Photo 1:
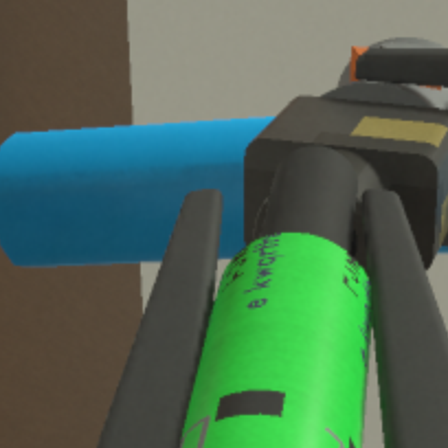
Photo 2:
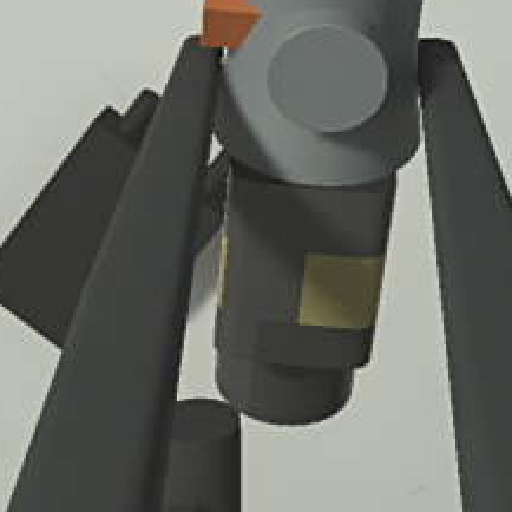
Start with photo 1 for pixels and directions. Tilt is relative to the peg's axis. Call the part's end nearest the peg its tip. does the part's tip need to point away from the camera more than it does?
yes
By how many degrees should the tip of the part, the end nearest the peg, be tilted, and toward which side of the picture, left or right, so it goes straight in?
10.6° to the right
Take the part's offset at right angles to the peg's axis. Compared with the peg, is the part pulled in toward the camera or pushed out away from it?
Pushed out
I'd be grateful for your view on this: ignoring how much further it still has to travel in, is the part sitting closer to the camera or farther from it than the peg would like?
farther
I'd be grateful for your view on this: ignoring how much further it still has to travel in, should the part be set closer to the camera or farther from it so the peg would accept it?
closer
